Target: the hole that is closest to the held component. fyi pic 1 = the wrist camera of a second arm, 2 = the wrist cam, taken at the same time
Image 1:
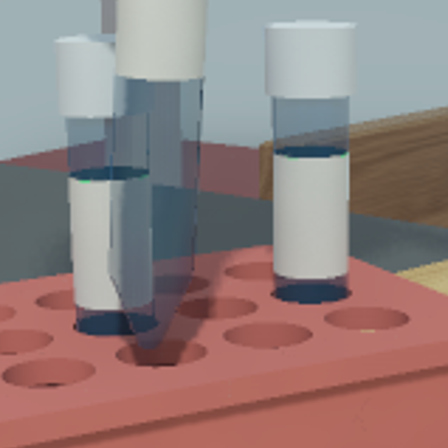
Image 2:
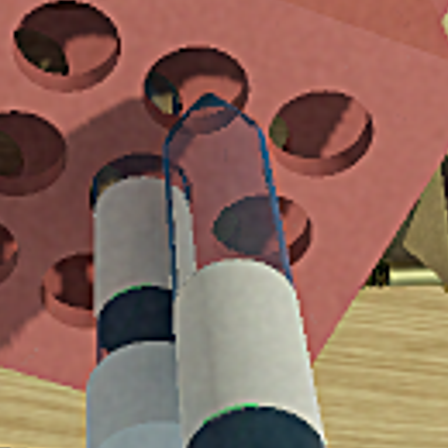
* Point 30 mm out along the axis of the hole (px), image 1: (155, 178)
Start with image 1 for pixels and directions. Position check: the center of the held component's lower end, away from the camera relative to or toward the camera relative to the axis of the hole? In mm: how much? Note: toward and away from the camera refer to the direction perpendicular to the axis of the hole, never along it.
Toward, 1 mm
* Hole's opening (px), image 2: (195, 91)
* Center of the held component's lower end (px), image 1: (149, 345)
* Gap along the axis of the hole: 2 mm
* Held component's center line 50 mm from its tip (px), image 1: (160, 50)
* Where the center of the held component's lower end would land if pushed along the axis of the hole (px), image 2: (207, 97)
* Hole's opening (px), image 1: (161, 352)
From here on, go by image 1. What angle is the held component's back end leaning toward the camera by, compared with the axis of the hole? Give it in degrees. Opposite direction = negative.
2
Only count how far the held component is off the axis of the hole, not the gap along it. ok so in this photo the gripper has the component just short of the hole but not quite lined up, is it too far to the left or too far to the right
too far to the left
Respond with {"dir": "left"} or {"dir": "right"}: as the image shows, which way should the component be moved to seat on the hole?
{"dir": "right"}
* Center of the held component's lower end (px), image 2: (208, 103)
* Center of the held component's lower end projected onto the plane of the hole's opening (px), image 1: (149, 354)
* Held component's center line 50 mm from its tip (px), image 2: (238, 332)
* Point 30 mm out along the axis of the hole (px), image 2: (213, 226)
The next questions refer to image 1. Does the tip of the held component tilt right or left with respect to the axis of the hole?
Left
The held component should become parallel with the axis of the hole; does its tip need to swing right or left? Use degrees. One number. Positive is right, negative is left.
4
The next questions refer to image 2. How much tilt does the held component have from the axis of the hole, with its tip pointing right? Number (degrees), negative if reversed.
1
